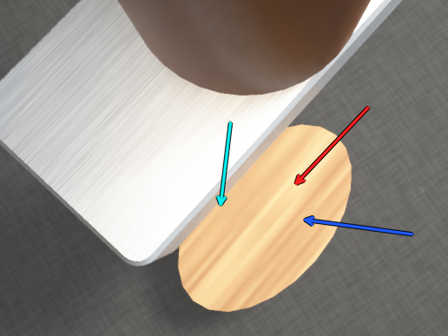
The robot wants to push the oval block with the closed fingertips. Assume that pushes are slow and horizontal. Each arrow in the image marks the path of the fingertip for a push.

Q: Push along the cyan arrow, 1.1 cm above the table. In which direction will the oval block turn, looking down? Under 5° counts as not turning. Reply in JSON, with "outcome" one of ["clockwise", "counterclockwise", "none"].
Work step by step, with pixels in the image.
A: The push goes from (230, 123) to (220, 204).
In the image, it goes mostly down.
The center of mass is at (264, 215).
The push's line passes left of the center of mass.
Pushing down, left of the center of mass, turns it counterclockwise.
Answer: {"outcome": "counterclockwise"}
